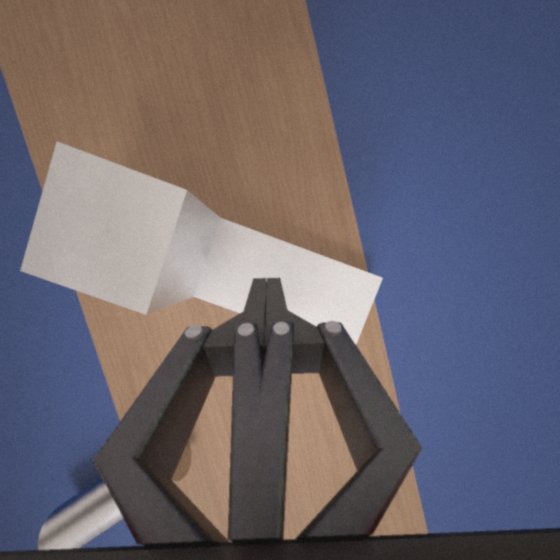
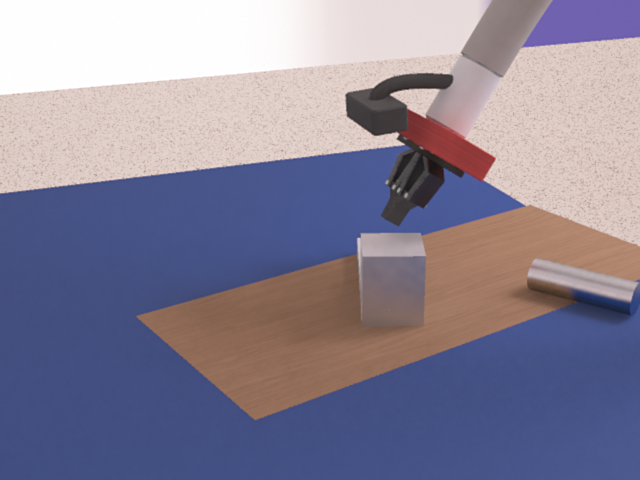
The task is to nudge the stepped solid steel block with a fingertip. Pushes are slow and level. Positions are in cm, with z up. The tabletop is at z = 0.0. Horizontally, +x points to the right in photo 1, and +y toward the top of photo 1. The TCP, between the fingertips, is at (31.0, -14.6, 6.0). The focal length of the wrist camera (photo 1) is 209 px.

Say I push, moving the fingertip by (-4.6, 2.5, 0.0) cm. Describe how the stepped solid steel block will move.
It slides along with almost no turn.

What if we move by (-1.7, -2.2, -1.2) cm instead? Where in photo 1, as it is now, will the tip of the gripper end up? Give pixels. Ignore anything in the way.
(234, 333)

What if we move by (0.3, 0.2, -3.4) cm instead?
(275, 282)
